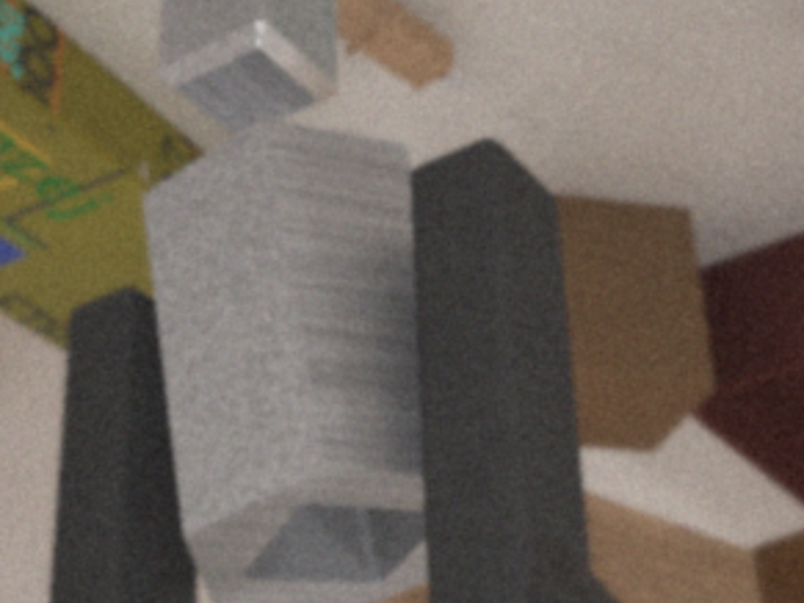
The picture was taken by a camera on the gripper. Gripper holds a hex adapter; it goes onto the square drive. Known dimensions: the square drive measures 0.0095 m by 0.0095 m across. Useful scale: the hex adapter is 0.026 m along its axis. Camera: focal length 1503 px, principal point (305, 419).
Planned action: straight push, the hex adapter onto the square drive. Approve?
No. Swing the hex adapter's tail end 8° left and 5° away from the camera, pivoting on its leading end. Roll it 30° clockwise, as seen from its tail end. Move the hex adapter 3 mm left and 3 mm towards the camera. Then guide it straight on.
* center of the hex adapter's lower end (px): (283, 213)
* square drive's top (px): (248, 95)
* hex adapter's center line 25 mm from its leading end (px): (340, 529)
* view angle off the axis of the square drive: 52°
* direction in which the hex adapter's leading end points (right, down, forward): [-0.15, -0.85, 0.50]
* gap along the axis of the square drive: 8 mm
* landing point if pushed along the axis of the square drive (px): (283, 123)
